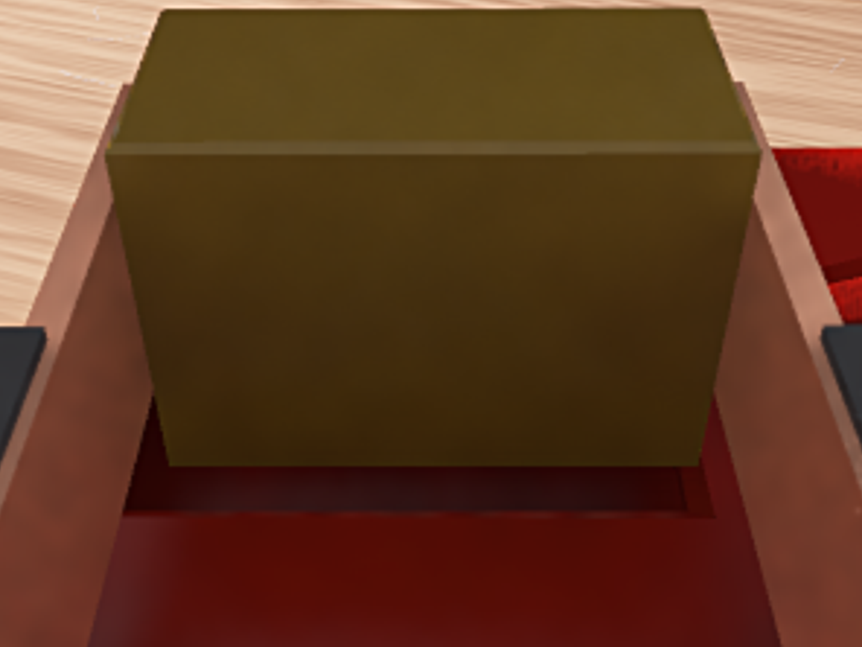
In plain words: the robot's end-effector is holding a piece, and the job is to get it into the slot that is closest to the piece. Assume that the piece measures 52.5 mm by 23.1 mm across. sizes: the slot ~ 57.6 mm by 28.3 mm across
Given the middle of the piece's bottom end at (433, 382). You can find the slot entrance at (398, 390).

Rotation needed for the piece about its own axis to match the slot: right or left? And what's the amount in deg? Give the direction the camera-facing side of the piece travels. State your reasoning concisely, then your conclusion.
Across its bottom, its midline runs from (197, 383) to (670, 382)
Matched to the slot, that would run from (197, 383) to (670, 382)
So it's rolled about 0°
=> 0°

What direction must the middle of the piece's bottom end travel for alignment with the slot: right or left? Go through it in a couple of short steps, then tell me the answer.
Bottom at (433, 382), slot at (398, 390)
Gap along the axis ≈ 0.3 mm
Pushed straight in, it lands at (433, 384)
Its miss has a component of 34.8 px right
Scale that way ≈ 9.27 px/mm
Offset = 34.8 / 9.27 = 3.8 mm
=> left

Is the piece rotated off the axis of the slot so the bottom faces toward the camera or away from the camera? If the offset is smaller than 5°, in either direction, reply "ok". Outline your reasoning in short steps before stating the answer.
Bottom at (433, 382)
30 mm back along its center line: (433, 160)
If it were straight, that would be at (434, 159)
The difference has a component of 1.1 px toward the camera
At about 6.41 px/mm, that's 1.1 / 6.41 = 0.2 mm
Its back end leans asin(0.2 / 30) = 0° that way
=> ok

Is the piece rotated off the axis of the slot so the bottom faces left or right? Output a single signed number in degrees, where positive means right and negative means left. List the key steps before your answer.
Bottom at (433, 382)
30 mm back along its center line: (433, 160)
If it were straight, that would be at (434, 159)
The difference has a component of 1.2 px left
At about 10.77 px/mm, that's 1.2 / 10.77 = 0.1 mm
Its back end leans asin(0.1 / 30) = 0° that way
=> 0

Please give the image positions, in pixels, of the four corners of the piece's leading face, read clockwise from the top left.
(212, 312), (653, 311), (688, 464), (179, 465)

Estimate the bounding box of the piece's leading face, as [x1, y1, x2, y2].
[179, 311, 688, 465]

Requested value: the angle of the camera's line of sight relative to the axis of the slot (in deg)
42°

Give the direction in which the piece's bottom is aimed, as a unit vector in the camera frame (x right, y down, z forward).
[0.00, 0.81, 0.58]

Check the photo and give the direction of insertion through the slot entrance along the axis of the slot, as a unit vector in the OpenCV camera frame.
[0.00, 0.82, 0.58]
